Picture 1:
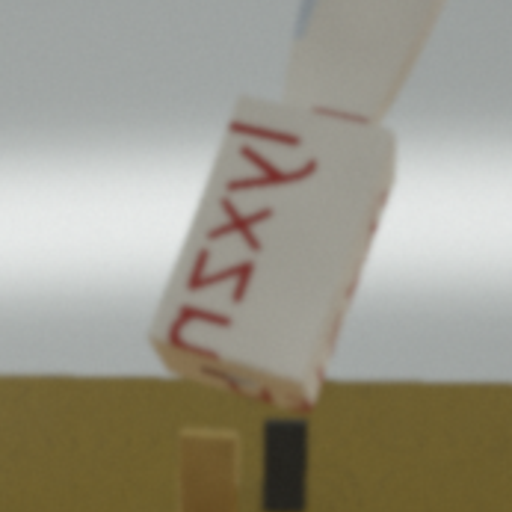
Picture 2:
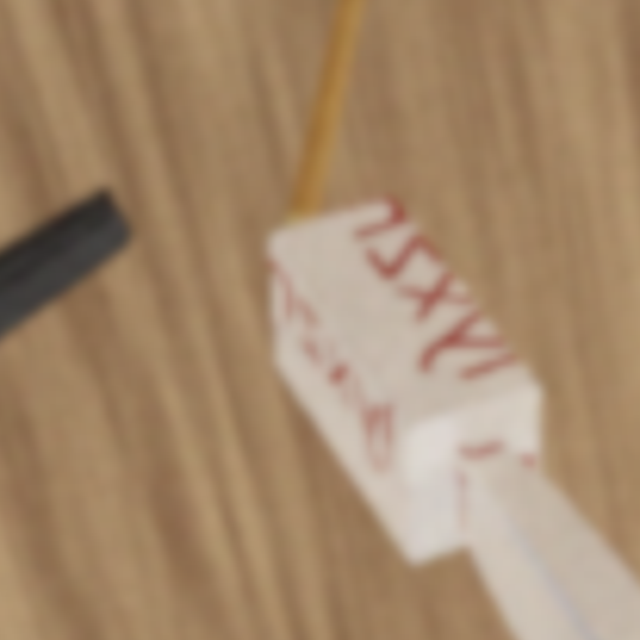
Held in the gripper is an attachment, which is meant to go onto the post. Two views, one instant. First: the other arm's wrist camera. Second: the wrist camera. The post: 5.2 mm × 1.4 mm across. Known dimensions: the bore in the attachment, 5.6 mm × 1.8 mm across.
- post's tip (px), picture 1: (208, 430)
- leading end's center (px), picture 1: (229, 377)
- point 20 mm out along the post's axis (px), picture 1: (209, 201)
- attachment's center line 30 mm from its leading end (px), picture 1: (341, 78)
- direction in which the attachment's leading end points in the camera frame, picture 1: [-0.36, 0.93, -0.09]
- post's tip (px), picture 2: (296, 246)
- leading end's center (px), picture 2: (334, 281)
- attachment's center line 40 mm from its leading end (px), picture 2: (579, 621)
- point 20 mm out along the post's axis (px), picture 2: (268, 373)
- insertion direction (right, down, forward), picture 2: [-0.01, -0.54, 0.84]
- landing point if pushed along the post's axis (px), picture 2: (339, 257)
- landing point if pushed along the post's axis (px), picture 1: (228, 421)

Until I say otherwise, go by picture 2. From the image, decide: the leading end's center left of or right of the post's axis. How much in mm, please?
right, 3.5 mm

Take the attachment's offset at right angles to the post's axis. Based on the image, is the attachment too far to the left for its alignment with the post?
No

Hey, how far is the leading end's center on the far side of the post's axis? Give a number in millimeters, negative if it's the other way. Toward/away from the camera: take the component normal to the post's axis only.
0.1

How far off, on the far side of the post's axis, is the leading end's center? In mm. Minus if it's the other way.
0.1

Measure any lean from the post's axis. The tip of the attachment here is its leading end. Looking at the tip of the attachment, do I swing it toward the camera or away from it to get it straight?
Away

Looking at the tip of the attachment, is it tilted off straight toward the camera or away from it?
Toward

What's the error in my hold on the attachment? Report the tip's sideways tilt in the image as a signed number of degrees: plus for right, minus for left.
-33°

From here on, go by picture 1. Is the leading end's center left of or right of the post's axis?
right

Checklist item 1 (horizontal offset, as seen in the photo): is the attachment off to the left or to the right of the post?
Right
